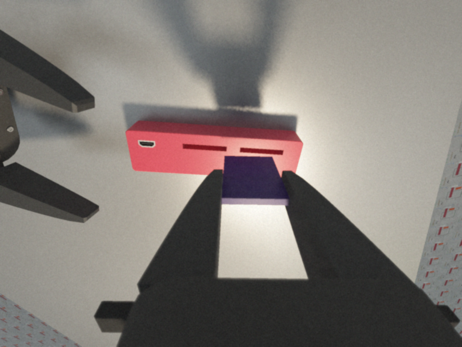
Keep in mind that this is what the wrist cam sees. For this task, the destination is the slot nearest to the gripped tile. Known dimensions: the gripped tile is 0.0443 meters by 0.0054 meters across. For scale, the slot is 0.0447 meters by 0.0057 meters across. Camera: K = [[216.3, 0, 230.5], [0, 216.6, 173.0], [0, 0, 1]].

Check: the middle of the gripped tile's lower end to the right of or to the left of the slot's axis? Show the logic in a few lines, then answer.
Tip at (248, 158), slot at (261, 151)
Gap along the axis ≈ 21.5 mm
Pushed straight in, it lands at (246, 148)
Its miss has a component of 14.0 px left
Scale that way ≈ 0.99 px/mm
Offset = 14.0 / 0.99 = 14.1 mm
Final answer: left
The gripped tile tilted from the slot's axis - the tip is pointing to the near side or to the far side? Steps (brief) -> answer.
If it were straight, the gripped tile would be seen about 28° from end-on
It's seen about 25° from end-on
Its tail end leans 28 - 25 = 3° to the near side, so its tip points to the far side
Final answer: far side
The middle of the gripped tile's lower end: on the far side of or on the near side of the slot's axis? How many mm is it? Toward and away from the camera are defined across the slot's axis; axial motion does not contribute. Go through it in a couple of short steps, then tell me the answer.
Tip at (248, 158), slot at (261, 151)
Gap along the axis ≈ 21.5 mm
Pushed straight in, it lands at (246, 148)
Its miss has a component of 5.7 px to the near side
Scale that way ≈ 0.89 px/mm
Offset = 5.7 / 0.89 = 6.4 mm
Final answer: near side, 6.4 mm
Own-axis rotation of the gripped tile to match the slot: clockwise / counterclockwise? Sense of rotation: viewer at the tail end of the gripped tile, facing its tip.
clockwise
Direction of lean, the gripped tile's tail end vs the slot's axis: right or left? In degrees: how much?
right, 1°
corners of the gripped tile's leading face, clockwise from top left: (224, 155), (272, 156), (271, 161), (224, 160)
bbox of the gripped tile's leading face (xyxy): [224, 155, 272, 161]
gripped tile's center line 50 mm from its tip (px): (253, 187)
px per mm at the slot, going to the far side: 0.9
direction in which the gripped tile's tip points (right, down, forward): [0.00, -0.47, 0.88]
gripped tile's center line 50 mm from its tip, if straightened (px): (252, 190)
